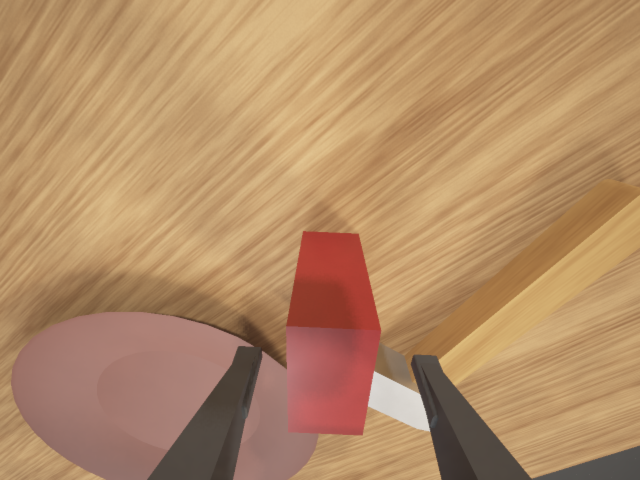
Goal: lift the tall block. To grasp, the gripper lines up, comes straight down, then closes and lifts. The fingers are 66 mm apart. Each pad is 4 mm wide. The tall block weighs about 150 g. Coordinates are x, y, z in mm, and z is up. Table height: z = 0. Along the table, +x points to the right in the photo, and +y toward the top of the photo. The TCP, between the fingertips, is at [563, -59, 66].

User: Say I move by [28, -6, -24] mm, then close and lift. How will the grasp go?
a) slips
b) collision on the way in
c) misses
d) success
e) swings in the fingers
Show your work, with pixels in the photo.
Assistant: Open fingertips: [326, 324] and [451, 330]
Their height above the table: 42 mm
Way in: a finger hits the tall block at [324, 385].
Answer: b

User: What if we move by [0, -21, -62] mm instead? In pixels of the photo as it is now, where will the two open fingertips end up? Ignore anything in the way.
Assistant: [283, 300] and [382, 305]

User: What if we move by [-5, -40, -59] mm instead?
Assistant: [277, 325] and [373, 330]
